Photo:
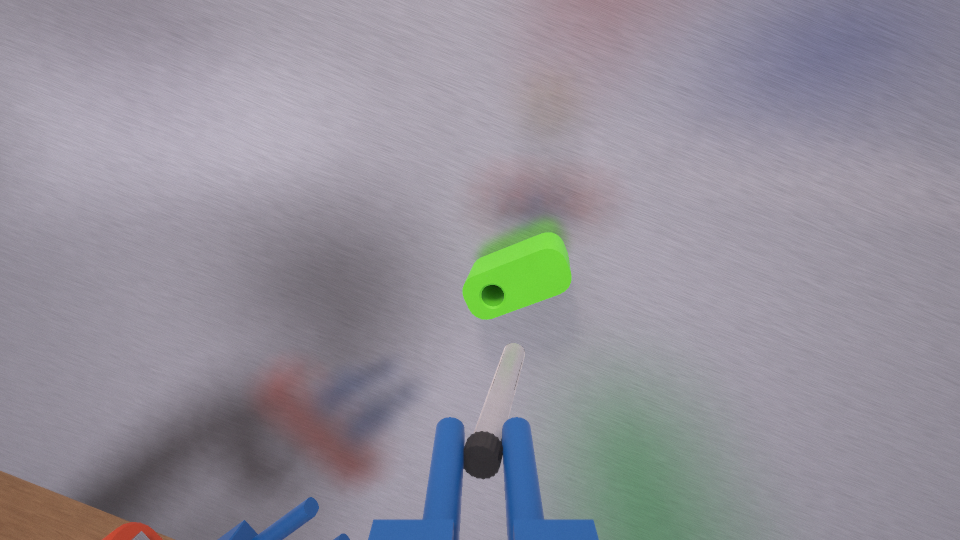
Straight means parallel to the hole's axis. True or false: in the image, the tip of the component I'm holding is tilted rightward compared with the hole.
True

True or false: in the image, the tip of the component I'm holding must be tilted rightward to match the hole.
False

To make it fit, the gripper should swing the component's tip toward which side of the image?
Left

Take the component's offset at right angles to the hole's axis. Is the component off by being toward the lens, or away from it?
Away from the lens, 1.0 mm.

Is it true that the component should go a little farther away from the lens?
No

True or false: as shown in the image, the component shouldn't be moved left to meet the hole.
False

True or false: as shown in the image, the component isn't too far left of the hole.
True
